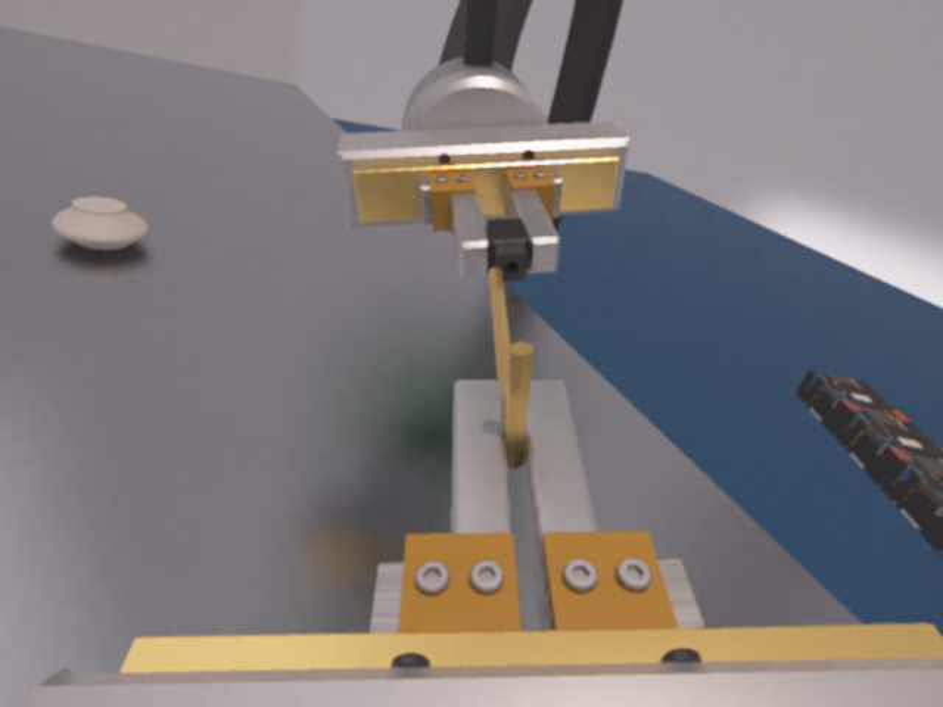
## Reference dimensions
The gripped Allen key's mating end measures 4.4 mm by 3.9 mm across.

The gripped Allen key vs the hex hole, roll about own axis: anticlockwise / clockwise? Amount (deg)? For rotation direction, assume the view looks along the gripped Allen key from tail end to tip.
Hard to tell from this view: somewhere between 26° clockwise and 3° anticlockwise. I'd look again from closer, or from another side.
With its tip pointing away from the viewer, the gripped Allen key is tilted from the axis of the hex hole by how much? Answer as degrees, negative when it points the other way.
1
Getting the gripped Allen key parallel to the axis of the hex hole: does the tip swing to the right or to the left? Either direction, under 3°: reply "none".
none
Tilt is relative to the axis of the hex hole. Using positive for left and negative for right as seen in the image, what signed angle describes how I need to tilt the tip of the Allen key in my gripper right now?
2°
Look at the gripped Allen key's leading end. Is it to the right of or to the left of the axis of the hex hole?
left
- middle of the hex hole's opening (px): (511, 268)
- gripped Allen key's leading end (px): (494, 272)
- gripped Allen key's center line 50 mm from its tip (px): (505, 373)
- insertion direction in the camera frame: [-0.06, -0.62, 0.78]
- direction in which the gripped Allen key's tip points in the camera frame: [-0.02, -0.61, 0.79]
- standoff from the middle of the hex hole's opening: 2.0 mm
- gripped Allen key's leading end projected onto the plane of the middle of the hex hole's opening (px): (494, 269)
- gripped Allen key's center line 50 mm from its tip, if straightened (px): (513, 375)
